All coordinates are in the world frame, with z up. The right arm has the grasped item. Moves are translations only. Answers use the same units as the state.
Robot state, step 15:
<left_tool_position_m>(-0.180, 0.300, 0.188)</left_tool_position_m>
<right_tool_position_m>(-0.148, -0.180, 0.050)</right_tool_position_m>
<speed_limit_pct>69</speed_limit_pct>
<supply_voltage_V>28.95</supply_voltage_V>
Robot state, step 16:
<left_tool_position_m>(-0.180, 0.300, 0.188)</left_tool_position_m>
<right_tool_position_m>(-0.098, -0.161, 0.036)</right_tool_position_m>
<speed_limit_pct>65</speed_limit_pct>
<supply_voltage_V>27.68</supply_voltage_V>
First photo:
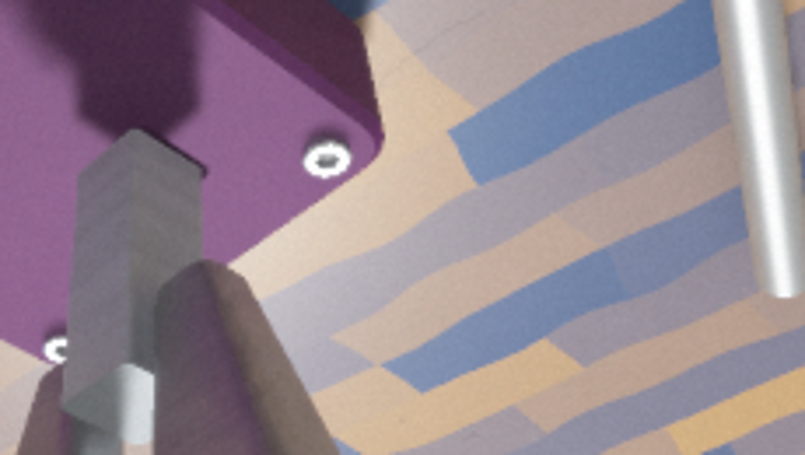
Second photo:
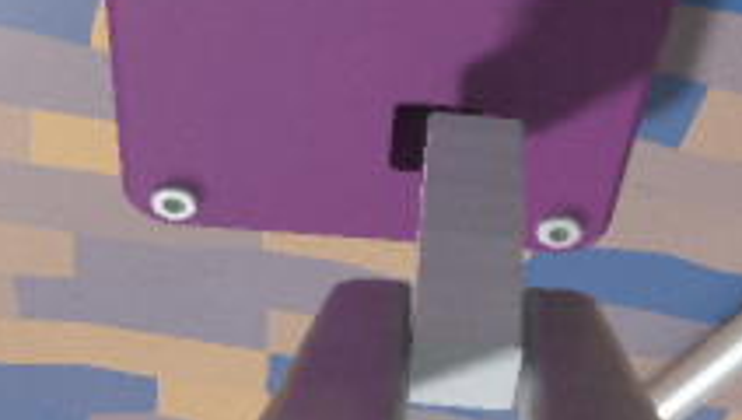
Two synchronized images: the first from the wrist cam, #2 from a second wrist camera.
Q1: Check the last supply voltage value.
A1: 27.68 V
